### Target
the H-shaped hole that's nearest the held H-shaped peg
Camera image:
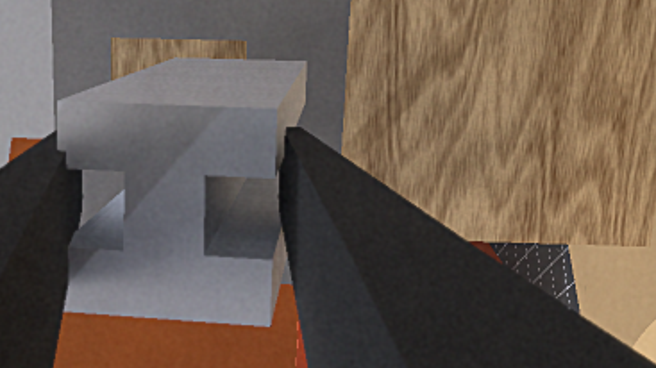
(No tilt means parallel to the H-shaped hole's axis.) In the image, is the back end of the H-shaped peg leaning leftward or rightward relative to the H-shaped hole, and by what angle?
Leftward, 7°
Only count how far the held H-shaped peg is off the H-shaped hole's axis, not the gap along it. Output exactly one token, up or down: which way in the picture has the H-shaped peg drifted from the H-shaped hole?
down
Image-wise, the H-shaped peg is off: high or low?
Low
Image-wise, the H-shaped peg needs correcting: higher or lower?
Higher
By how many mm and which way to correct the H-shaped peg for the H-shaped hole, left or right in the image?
12.6 mm left
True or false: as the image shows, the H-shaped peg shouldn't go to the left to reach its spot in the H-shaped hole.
False
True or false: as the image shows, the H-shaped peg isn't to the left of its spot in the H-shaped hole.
True
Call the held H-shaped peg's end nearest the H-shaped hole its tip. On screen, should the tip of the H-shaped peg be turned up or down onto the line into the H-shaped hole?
up
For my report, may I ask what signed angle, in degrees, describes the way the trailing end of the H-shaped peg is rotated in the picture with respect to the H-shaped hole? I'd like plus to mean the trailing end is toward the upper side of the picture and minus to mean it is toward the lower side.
+7°
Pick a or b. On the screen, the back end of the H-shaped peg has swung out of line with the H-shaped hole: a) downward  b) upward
b
